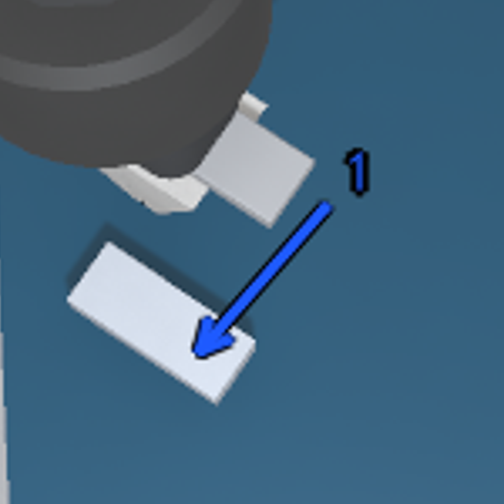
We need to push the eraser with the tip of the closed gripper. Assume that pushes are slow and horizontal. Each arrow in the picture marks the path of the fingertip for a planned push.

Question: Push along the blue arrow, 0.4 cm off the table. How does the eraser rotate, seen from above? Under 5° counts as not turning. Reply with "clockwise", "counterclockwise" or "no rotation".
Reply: clockwise
